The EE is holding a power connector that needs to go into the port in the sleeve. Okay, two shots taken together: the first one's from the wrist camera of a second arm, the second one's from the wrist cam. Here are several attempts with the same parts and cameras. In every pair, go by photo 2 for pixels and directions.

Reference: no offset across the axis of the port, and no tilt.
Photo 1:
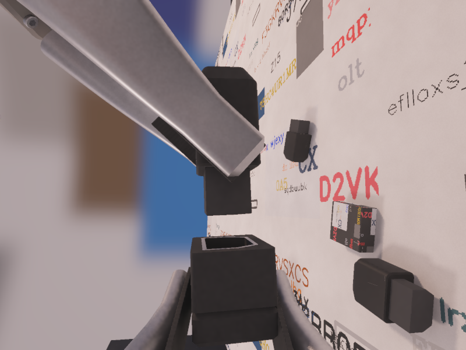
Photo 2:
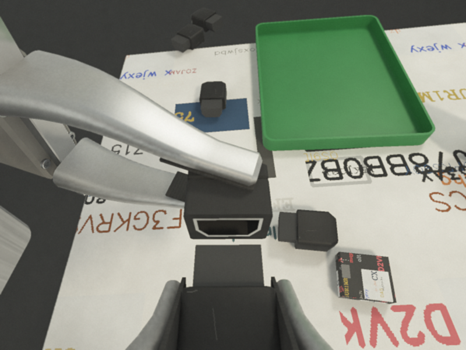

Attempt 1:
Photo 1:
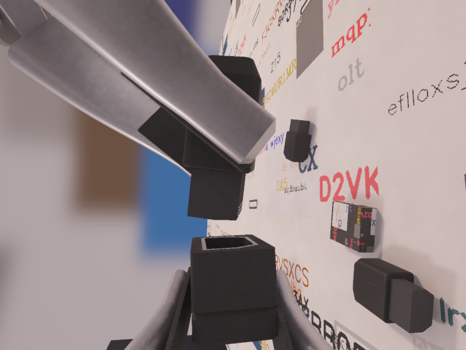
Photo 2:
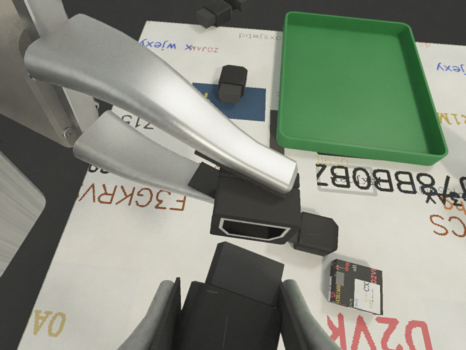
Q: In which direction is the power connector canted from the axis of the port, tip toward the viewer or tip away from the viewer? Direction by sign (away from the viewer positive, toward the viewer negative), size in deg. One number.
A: -6
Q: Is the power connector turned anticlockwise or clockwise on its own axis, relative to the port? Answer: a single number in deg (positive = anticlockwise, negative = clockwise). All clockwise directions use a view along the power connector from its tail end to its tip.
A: -15
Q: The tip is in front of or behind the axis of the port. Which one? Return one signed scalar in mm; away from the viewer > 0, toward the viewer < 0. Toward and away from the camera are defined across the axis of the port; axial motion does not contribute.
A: -3.0
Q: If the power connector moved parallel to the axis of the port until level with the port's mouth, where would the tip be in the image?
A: [249, 227]

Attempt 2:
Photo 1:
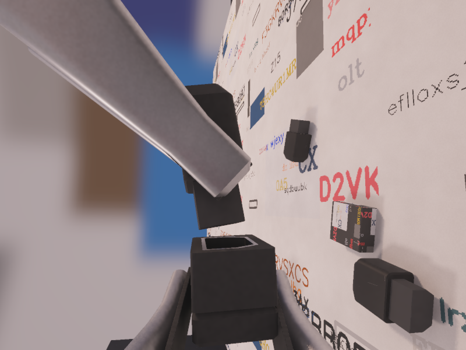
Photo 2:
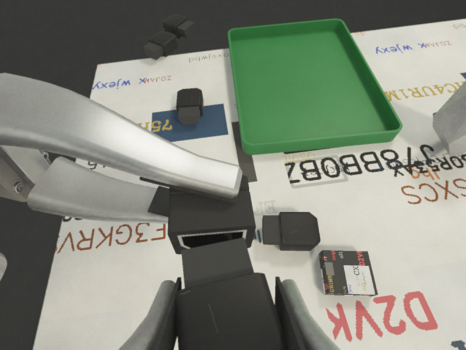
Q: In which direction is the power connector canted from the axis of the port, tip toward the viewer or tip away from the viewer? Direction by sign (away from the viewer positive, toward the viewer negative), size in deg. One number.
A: +7
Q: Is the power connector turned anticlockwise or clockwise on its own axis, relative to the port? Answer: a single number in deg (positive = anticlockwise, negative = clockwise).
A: +1
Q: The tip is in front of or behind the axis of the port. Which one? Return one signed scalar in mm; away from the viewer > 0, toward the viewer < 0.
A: -2.1
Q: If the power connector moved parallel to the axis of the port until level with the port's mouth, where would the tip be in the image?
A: [213, 239]
